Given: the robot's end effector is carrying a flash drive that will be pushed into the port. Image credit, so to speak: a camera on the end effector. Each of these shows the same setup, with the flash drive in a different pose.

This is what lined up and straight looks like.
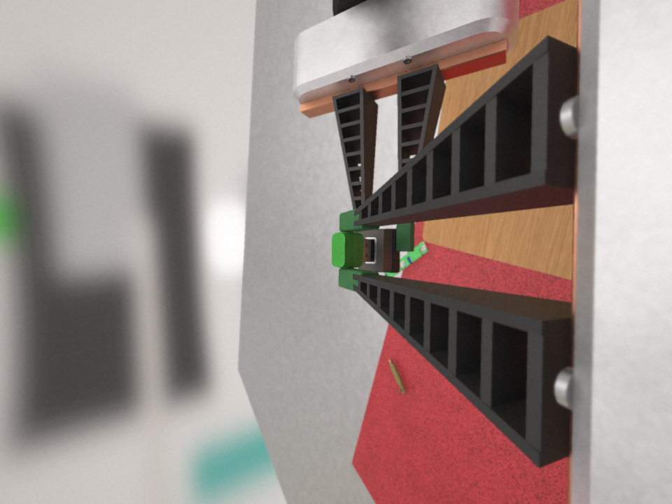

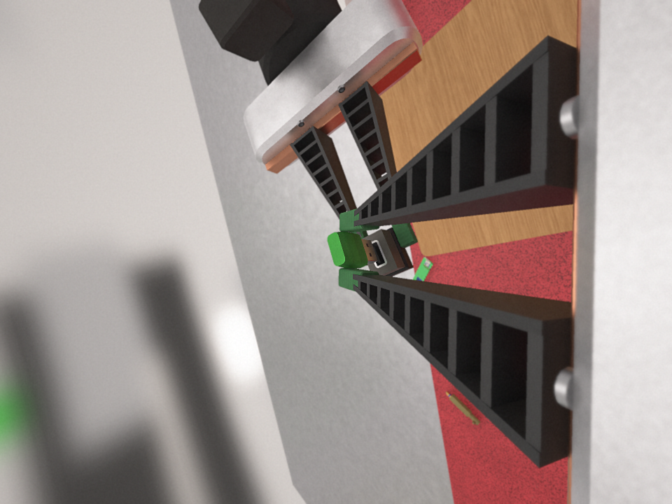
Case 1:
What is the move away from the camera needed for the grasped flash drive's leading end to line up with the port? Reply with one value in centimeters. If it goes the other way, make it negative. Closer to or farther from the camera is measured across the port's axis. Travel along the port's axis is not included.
-0.2
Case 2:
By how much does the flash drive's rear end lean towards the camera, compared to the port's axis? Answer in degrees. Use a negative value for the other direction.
-7
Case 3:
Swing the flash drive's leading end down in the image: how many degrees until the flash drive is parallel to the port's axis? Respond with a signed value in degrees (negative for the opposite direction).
-3
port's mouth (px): (377, 253)
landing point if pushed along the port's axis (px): (374, 252)
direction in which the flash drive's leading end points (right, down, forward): [0.62, 0.05, 0.79]

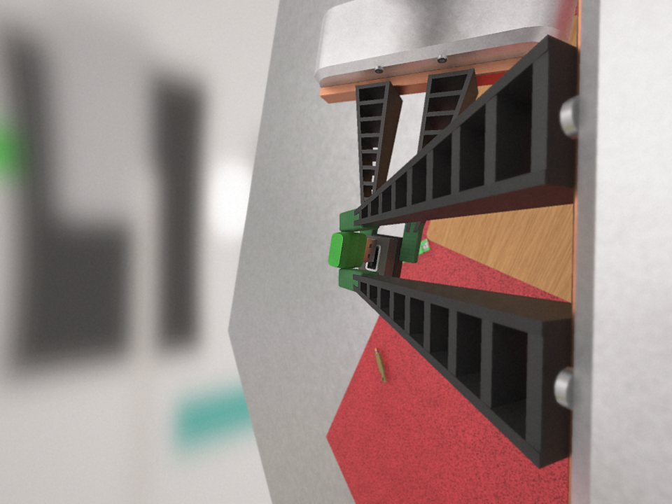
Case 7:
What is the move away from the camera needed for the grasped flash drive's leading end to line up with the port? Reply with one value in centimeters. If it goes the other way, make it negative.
0.0
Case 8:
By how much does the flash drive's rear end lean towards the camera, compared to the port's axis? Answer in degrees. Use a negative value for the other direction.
-9
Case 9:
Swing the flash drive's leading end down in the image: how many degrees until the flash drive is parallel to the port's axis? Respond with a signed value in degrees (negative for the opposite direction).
0
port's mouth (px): (373, 257)
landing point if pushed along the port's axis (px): (373, 250)
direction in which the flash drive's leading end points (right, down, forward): [0.64, -0.01, 0.77]

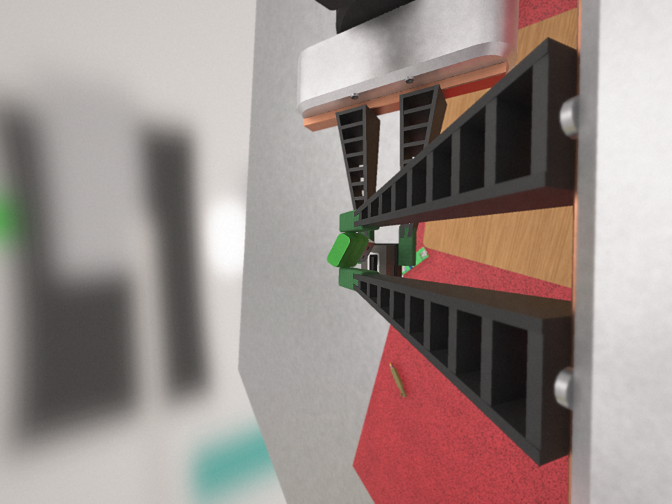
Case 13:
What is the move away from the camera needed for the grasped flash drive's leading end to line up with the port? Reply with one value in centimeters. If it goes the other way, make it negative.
0.1
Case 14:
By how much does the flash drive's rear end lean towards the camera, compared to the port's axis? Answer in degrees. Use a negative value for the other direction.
0
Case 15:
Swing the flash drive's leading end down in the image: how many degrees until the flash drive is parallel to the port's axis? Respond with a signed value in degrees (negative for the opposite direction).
0
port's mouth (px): (373, 265)
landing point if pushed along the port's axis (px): (373, 250)
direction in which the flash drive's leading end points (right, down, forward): [0.52, 0.00, 0.86]

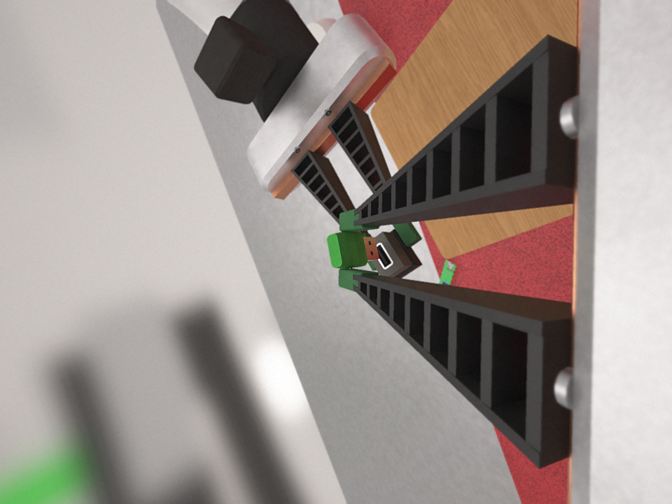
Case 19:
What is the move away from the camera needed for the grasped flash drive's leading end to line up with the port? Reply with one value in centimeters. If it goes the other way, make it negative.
0.1
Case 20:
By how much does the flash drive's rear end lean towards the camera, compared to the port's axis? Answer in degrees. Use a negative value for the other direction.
-7
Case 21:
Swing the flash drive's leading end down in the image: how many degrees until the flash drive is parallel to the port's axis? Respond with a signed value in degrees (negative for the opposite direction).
1
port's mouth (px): (382, 255)
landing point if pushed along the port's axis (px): (383, 248)
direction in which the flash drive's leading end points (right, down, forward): [0.68, -0.04, 0.73]

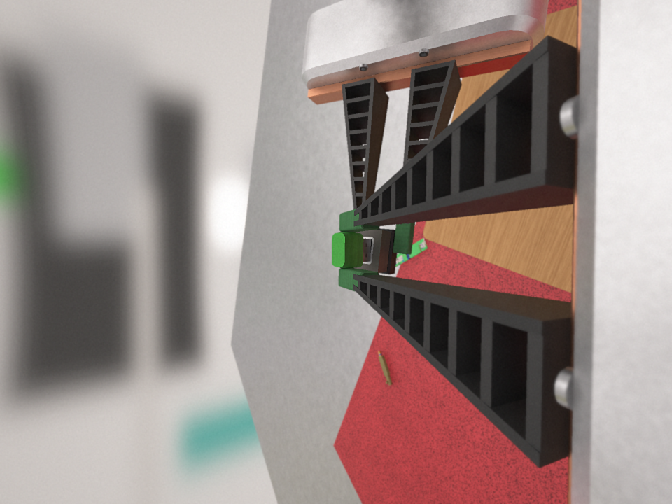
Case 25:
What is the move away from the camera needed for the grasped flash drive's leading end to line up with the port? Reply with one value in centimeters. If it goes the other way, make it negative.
0.0
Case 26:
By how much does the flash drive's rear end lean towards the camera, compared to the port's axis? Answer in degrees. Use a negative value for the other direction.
0
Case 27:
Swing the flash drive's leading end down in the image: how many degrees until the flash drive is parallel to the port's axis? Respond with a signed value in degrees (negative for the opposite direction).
0
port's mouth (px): (366, 250)
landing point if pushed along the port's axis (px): (367, 250)
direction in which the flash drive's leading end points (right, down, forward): [0.52, 0.00, 0.86]

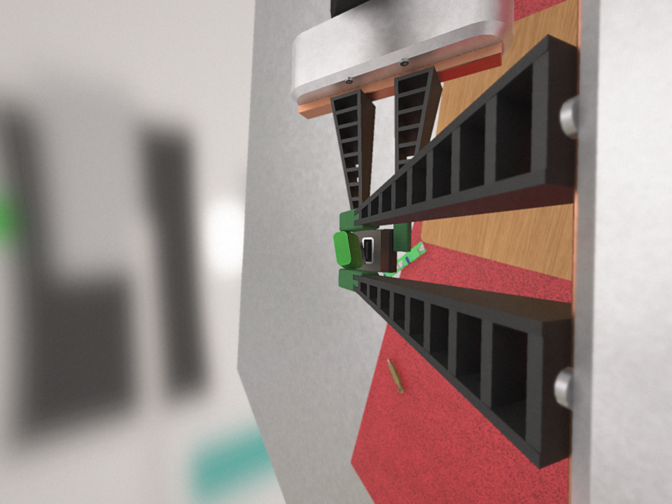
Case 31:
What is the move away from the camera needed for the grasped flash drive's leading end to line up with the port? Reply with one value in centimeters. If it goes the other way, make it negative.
-0.2
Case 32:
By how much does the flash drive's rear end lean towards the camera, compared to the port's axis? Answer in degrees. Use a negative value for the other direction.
11
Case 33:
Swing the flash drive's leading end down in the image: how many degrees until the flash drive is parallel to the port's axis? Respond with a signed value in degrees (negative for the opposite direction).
-5
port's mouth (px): (367, 250)
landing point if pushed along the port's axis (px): (364, 253)
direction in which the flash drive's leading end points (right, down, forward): [0.35, 0.09, 0.93]

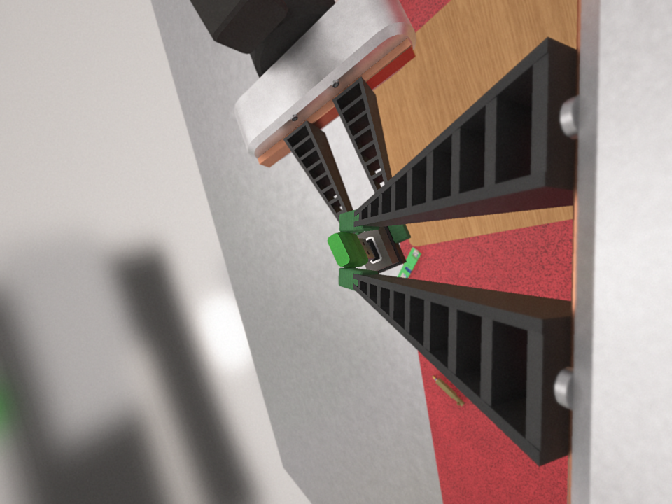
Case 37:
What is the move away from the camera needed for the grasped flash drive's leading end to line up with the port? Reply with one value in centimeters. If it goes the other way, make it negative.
0.0
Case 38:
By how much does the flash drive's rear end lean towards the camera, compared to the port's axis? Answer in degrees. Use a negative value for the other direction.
-2
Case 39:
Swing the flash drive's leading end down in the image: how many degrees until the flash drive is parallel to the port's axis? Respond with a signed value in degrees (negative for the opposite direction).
-3
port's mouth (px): (372, 250)
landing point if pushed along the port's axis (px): (371, 249)
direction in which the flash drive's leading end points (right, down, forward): [0.52, 0.00, 0.86]
